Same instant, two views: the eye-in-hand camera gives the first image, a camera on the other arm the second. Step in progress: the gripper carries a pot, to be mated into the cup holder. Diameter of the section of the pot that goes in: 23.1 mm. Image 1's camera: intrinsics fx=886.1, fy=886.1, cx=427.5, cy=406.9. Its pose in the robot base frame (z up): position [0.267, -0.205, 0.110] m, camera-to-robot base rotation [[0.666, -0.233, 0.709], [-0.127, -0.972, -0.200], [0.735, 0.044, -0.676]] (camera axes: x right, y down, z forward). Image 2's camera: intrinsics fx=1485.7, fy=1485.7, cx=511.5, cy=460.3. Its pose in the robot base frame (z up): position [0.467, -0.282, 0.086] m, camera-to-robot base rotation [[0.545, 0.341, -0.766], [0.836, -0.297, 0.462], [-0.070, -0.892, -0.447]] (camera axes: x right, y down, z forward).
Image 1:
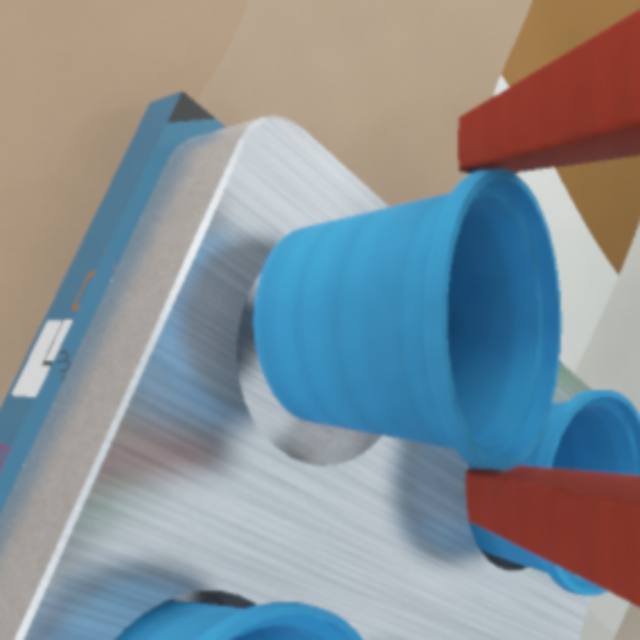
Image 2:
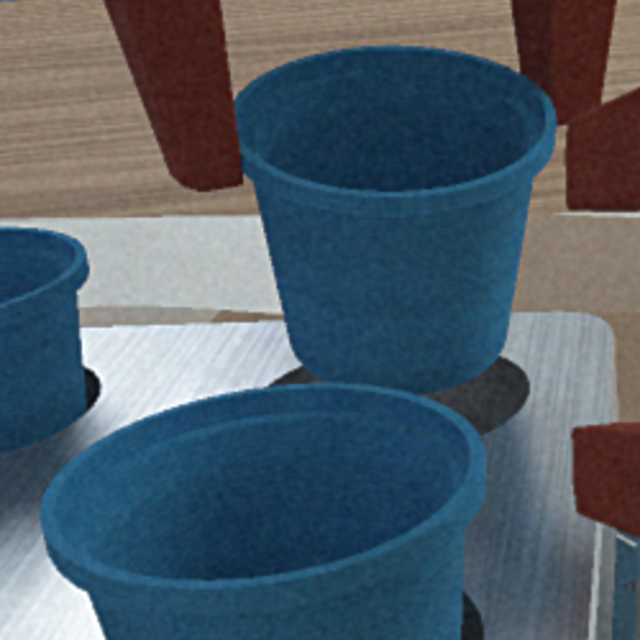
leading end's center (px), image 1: (316, 325)
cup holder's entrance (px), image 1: (331, 353)
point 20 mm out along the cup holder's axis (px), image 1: (448, 353)
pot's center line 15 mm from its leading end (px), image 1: (427, 323)
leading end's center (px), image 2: (398, 330)
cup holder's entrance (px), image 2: (391, 396)
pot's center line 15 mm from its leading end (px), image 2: (395, 206)
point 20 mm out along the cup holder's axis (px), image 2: (369, 209)
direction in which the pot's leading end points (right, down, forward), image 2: [-0.03, 0.77, 0.64]
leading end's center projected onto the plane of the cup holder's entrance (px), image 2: (402, 369)
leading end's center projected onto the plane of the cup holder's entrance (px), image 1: (293, 326)

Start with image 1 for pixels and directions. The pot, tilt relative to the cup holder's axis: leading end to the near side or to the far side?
near side

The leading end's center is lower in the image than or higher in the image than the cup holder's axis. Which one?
higher

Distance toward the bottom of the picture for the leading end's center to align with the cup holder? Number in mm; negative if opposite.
3.5

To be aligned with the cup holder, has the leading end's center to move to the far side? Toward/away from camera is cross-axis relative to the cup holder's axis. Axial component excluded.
yes

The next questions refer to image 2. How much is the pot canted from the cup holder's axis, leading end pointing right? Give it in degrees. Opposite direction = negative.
-3.9

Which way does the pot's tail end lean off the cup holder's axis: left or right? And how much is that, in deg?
3.9° right
